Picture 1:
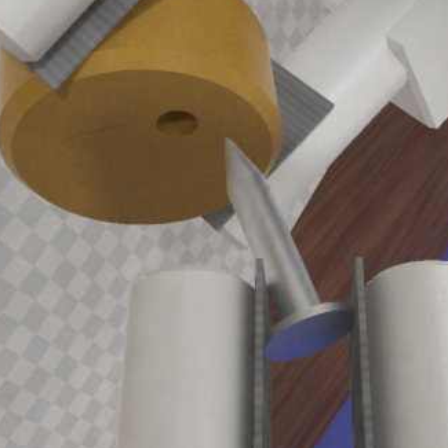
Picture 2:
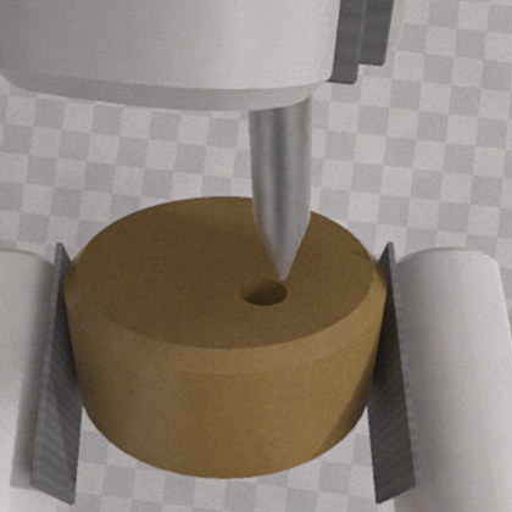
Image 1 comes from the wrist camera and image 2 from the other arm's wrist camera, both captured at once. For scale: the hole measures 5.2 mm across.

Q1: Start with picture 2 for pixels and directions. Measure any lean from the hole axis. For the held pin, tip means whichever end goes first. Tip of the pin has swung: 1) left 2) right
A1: 2

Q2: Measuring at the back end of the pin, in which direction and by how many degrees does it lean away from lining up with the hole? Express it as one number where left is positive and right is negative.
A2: +3°

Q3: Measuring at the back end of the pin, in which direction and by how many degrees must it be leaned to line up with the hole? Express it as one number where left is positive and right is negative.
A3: -3°

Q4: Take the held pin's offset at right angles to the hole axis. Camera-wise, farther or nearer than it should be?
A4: Nearer

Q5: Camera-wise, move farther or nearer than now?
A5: Farther

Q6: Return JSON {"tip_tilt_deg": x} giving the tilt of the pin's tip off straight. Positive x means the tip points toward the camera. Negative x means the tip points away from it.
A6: {"tip_tilt_deg": -12}

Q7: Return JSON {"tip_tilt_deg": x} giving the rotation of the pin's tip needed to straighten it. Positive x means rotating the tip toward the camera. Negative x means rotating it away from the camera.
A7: {"tip_tilt_deg": 12}

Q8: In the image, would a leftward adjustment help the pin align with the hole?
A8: Yes

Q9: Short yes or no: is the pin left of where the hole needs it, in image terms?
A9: No
